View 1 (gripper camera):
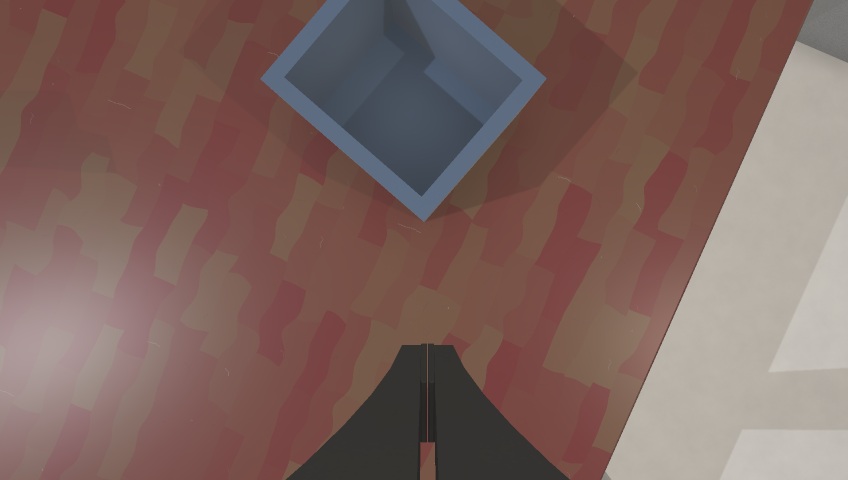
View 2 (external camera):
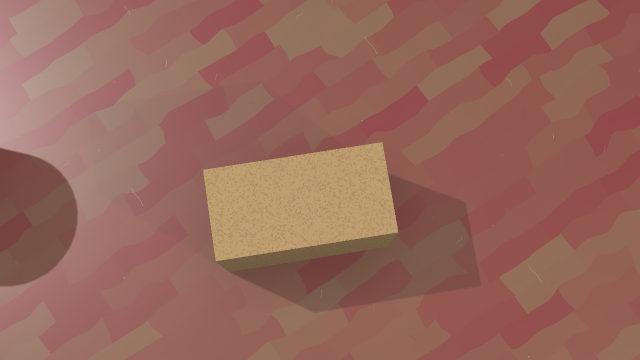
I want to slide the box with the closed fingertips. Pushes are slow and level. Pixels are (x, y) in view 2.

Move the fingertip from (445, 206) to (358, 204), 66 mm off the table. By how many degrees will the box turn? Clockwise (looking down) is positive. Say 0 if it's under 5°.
0
